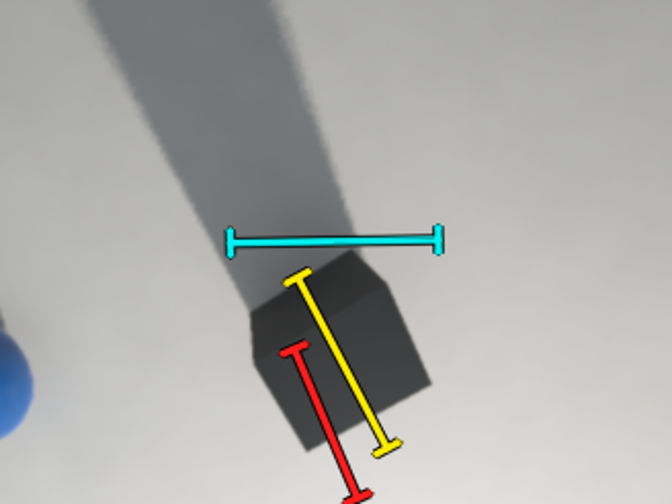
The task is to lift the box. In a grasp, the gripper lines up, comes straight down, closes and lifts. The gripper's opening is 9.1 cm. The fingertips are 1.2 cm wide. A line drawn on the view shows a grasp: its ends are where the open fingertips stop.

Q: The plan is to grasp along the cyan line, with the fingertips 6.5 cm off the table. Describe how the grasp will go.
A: The fingers miss it, and close on air.
